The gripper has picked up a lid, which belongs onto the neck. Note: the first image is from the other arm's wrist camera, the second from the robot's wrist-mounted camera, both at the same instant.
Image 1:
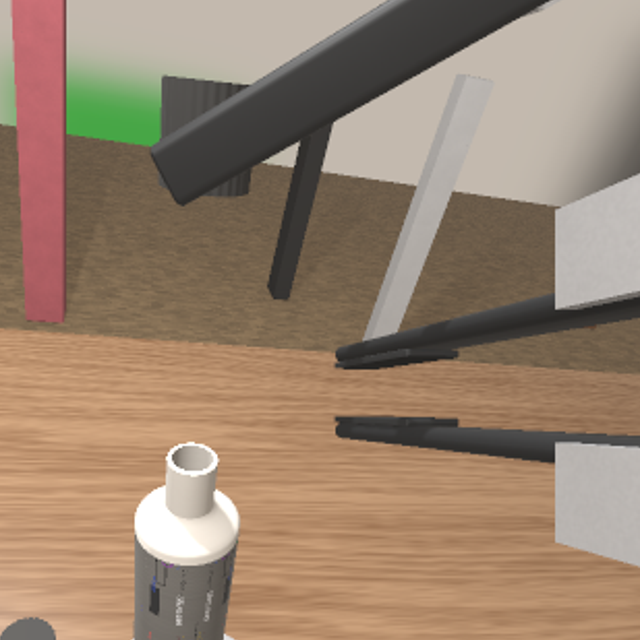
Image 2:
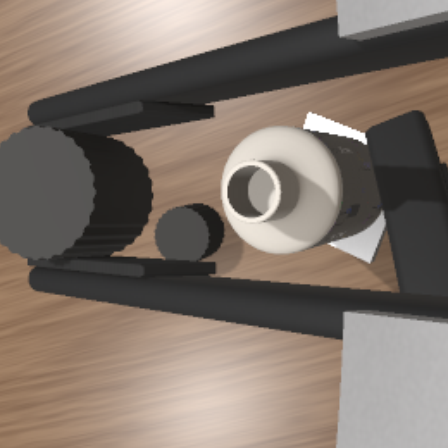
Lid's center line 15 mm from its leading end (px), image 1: (209, 118)
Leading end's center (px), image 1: (204, 187)
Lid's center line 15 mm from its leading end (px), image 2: (58, 193)
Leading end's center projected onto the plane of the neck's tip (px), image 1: (185, 455)
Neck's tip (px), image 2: (251, 191)

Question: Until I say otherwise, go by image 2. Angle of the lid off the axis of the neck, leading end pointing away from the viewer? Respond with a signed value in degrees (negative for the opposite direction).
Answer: 0.0

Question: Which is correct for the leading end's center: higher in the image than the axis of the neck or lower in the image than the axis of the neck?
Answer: Higher

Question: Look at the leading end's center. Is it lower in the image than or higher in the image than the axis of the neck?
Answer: Higher

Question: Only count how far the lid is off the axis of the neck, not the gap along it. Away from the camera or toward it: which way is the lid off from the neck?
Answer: away

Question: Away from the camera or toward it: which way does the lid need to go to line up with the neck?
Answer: toward
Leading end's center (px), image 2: (99, 196)
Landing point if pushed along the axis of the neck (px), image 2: (242, 189)
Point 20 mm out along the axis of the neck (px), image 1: (196, 406)
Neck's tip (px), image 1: (192, 458)
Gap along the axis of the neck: 82 mm
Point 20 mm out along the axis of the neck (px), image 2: (225, 193)
